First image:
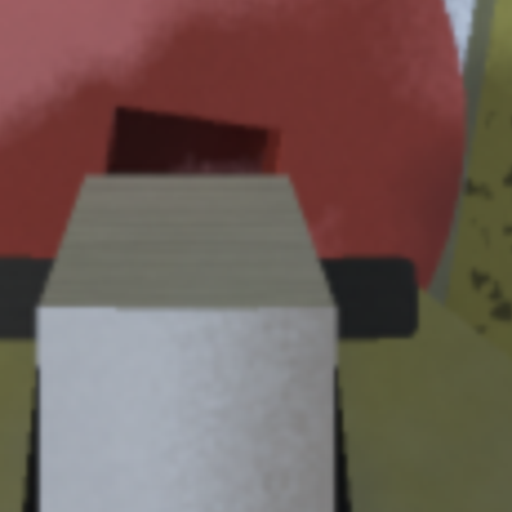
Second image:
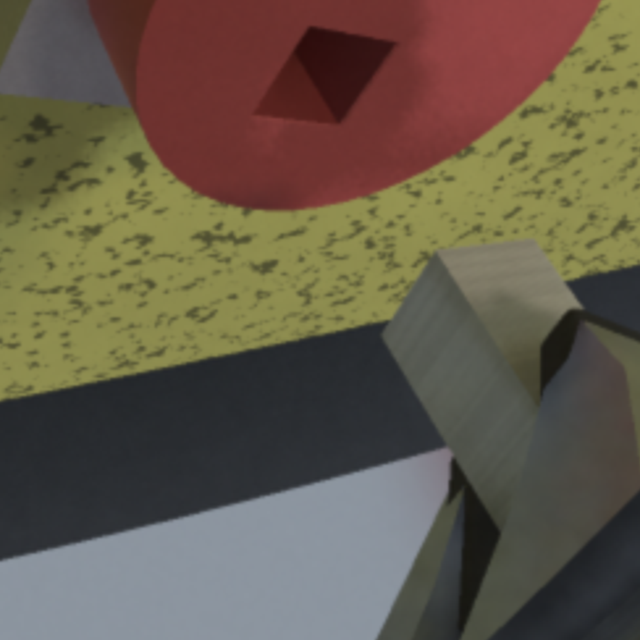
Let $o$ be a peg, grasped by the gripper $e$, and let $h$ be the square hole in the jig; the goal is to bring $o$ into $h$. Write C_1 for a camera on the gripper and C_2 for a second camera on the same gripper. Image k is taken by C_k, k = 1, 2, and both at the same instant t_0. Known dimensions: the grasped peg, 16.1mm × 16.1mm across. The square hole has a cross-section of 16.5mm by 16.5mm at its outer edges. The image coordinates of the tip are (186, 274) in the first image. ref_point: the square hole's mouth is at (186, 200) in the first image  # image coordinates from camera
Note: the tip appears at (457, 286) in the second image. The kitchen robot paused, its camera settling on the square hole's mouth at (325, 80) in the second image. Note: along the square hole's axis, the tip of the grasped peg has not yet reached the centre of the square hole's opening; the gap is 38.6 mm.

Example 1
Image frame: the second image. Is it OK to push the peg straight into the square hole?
No. Twist the peg 9 degrees clockwise, as seen from its tail end. Then push it straight in.
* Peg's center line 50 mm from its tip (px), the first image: (186, 447)
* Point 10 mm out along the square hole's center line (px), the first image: (186, 217)
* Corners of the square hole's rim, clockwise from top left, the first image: (116, 106), (281, 131), (256, 293), (92, 269)
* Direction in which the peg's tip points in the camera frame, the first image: [0.00, -0.04, 1.00]
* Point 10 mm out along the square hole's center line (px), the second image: (356, 128)
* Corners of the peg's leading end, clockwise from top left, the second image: (435, 250), (533, 238), (476, 318), (381, 335)
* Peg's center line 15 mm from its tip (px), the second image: (518, 381)
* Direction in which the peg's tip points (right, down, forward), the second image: [-0.52, -0.72, 0.46]
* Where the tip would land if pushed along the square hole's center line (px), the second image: (326, 80)
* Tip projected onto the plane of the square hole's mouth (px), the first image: (186, 200)
